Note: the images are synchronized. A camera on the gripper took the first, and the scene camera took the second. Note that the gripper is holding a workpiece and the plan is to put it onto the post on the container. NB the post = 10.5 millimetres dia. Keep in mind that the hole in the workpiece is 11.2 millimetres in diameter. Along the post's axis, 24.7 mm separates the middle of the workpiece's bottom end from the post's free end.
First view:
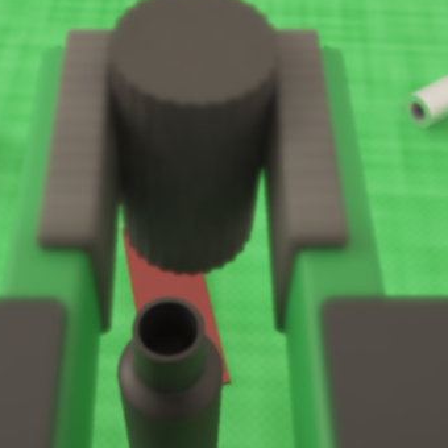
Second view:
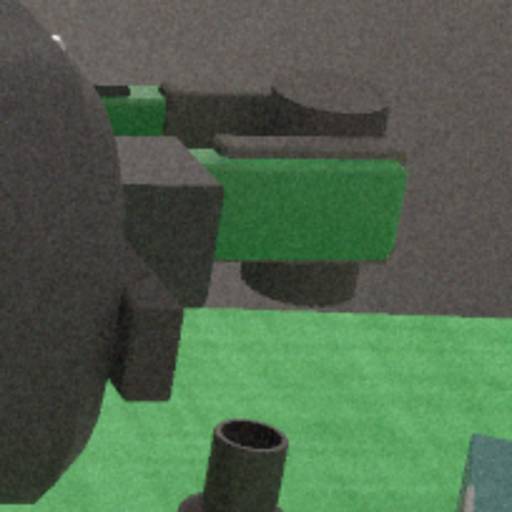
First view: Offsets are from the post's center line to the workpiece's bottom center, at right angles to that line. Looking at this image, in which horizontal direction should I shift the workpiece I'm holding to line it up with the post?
To the left.

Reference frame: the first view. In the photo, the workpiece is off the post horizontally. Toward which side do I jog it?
The left side

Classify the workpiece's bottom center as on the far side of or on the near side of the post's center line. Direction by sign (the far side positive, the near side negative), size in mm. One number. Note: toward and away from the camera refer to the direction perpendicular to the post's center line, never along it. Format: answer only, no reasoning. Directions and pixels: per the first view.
1.2

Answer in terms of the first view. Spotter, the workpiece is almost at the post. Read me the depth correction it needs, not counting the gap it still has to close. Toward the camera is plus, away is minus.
+1.2 mm

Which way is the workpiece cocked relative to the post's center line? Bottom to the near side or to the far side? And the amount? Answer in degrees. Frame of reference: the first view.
1° to the far side

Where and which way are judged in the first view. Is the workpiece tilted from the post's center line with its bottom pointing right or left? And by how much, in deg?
1° left
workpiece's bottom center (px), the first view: [188, 219]
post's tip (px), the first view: [168, 328]
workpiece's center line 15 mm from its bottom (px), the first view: [191, 136]
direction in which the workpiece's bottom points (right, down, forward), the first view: [-0.03, 0.62, 0.79]
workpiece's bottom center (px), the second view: [297, 282]
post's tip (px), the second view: [251, 434]
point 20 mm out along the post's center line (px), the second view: [274, 304]
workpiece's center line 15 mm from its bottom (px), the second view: [315, 181]
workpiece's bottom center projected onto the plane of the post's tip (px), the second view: [268, 444]
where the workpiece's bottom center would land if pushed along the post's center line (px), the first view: [188, 319]
